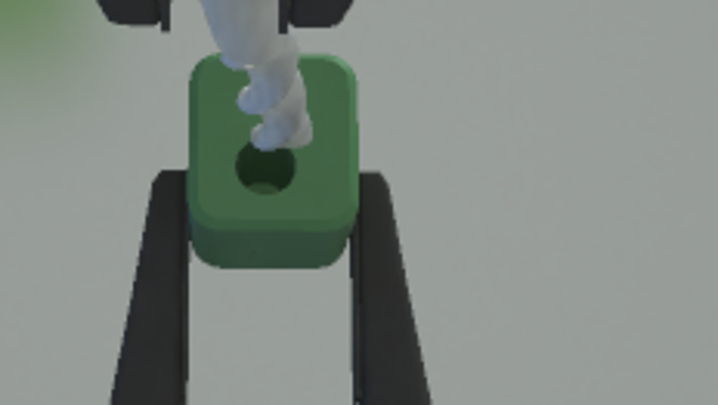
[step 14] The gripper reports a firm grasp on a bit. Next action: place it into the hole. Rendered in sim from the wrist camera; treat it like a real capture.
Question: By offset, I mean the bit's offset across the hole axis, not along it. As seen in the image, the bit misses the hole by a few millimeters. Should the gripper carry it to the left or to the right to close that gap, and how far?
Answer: To the left, 1.6 mm

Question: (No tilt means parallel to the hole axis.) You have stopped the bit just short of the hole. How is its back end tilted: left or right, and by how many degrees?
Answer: Left, 5°

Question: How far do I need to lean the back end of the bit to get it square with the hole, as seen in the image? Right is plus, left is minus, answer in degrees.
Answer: 5°

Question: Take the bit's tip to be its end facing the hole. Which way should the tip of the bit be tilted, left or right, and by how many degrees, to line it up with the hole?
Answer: Left, 5 degrees

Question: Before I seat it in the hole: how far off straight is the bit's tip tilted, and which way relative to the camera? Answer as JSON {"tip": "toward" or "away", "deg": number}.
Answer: {"tip": "away", "deg": 6}

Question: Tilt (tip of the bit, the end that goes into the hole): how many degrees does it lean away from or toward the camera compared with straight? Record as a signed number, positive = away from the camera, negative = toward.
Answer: 6°
